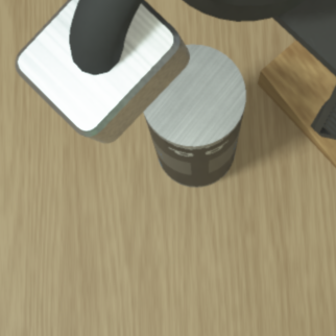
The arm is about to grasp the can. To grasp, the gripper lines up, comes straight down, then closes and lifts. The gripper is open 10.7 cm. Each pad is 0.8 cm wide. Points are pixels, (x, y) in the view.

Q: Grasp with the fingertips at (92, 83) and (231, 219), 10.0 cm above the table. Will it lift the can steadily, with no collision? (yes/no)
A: no
